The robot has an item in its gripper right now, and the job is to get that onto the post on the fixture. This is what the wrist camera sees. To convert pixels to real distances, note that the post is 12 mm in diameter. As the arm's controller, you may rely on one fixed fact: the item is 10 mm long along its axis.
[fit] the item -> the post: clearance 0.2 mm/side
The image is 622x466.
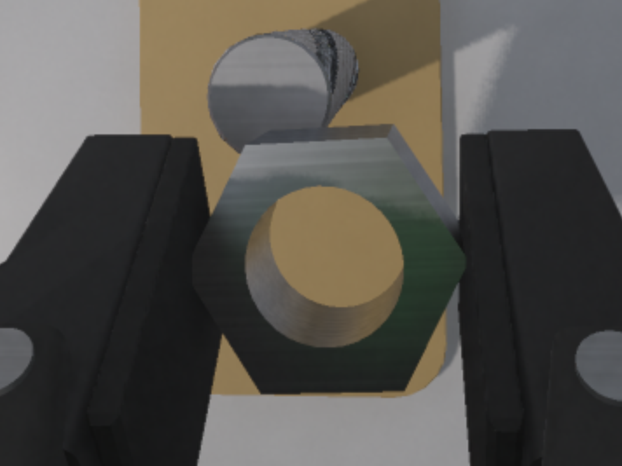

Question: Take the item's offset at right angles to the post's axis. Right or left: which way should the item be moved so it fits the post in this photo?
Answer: left

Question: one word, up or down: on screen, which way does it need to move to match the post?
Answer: up

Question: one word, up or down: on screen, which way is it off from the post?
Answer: down

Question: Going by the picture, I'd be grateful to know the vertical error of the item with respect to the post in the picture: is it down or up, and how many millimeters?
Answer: Down, 12 mm

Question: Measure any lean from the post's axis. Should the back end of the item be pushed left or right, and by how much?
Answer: Right, 2.3°
